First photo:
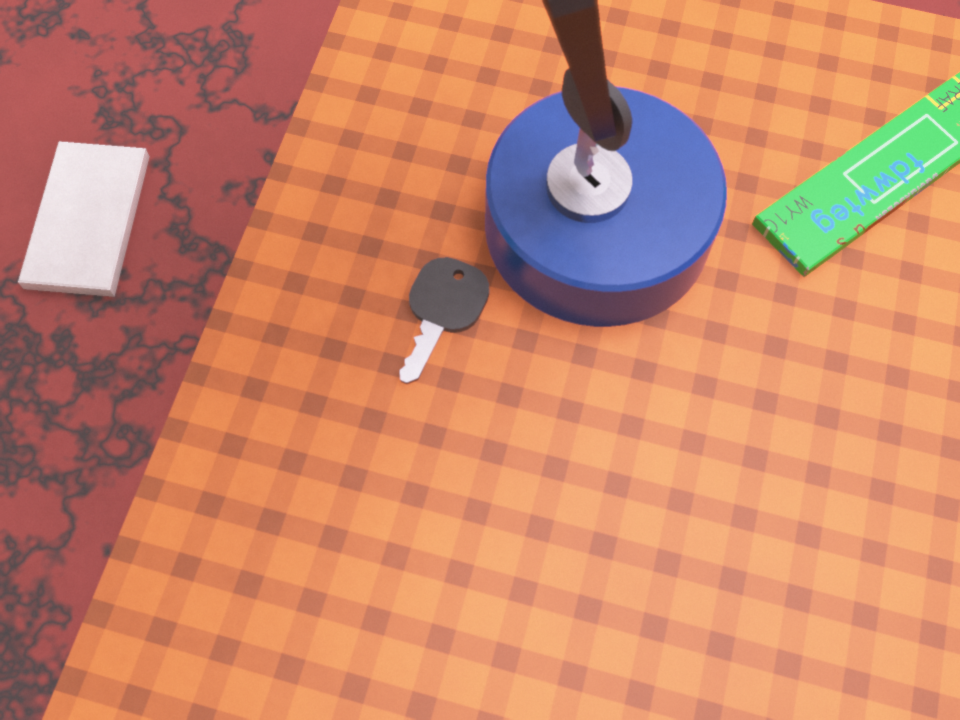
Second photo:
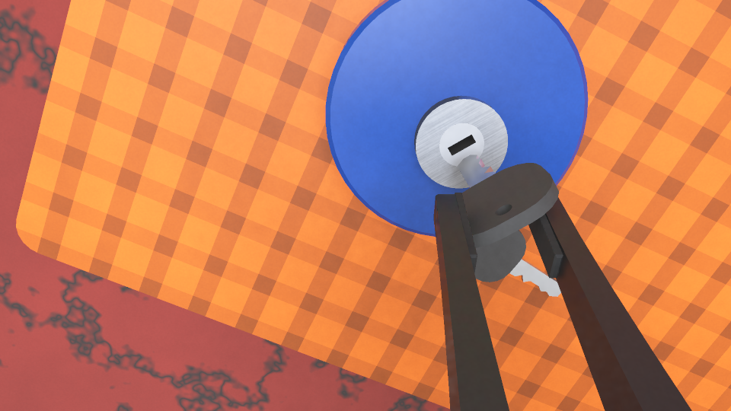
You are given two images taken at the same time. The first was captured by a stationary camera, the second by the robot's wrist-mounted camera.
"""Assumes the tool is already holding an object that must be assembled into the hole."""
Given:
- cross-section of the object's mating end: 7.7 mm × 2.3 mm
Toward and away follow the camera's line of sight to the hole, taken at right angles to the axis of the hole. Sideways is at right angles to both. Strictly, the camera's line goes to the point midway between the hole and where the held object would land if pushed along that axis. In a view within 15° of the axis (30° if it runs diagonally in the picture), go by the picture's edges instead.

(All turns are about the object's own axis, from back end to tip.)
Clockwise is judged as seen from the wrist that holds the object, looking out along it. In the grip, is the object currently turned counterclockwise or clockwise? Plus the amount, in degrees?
31° counterclockwise

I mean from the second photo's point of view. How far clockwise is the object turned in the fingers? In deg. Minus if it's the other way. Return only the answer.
-31

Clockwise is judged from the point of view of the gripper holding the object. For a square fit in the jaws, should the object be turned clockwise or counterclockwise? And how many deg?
31° clockwise

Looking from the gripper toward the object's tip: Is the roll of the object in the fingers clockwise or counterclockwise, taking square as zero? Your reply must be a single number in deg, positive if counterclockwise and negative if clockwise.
31
